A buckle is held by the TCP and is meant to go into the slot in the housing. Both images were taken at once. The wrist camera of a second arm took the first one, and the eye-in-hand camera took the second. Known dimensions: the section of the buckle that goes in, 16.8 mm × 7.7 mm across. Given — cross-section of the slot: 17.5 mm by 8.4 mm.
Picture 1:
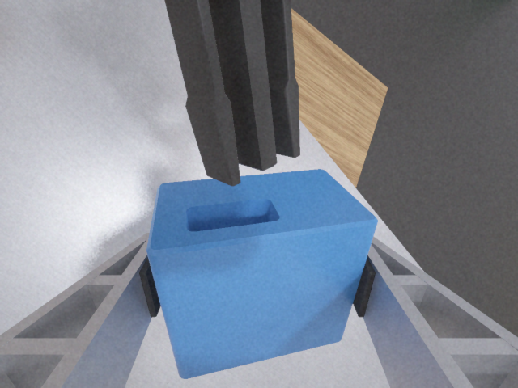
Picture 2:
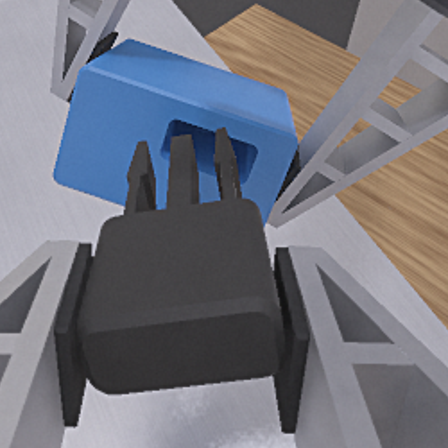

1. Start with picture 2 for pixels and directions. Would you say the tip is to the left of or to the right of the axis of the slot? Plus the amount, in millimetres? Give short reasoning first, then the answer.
Tip at (185, 154), slot at (208, 152)
Gap along the axis ≈ 10.8 mm
Pushed straight in, it lands at (191, 136)
Its miss has a component of 20.5 px to the left
Scale that way ≈ 5.31 px/mm
Offset = 20.5 / 5.31 = 3.9 mm
So: 3.9 mm left

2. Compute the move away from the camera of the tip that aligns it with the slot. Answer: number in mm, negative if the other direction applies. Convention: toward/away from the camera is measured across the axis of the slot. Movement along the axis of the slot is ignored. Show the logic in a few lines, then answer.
Picture 2: tip at (185, 154), slot at (208, 152)
Picture 1: tip at (254, 165), slot at (232, 213)
Let g be the gap along the axis, d the offset away from picture 2's camera, and s the offset to the right in picture 2
s ≈ -3.9 mm
In picture 2 it looks 1.3 mm out along the axis: 0.32 g + 0.95 d + 0.05 s = 1.3
In picture 1 it looks 8.2 mm out along the axis: 0.83 g + 0.55 d - 0.1 s = 8.2
Solving: g = 10.8 mm, d = -2.1 mm
So: 2.1

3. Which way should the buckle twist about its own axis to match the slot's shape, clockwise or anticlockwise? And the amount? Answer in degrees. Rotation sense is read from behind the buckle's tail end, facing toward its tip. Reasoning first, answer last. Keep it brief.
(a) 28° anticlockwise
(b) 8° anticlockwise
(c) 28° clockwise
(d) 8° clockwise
Across its tip, its midline runs from (141, 161) to (229, 147)
Matched to the slot, that would run from (142, 142) to (227, 166)
So it's rolled about 28° anticlockwise
So: c

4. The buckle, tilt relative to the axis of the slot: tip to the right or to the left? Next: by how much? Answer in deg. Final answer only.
7° left

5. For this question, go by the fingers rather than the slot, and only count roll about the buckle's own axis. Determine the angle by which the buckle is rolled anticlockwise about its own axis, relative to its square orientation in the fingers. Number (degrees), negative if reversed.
11

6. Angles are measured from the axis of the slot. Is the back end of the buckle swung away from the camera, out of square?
Yes

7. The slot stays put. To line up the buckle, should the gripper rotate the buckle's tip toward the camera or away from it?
Rotate the tip 5° away from the camera.
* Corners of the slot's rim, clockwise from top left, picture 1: (186, 207), (269, 198), (281, 220), (186, 232)
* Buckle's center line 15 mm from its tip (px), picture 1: (240, 69)
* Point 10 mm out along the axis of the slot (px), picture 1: (230, 166)
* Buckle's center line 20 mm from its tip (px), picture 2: (183, 216)
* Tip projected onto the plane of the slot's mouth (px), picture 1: (254, 216)

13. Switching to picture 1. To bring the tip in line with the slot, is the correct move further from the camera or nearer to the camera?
Further

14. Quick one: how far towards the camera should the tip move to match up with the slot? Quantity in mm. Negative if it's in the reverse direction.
-1.1
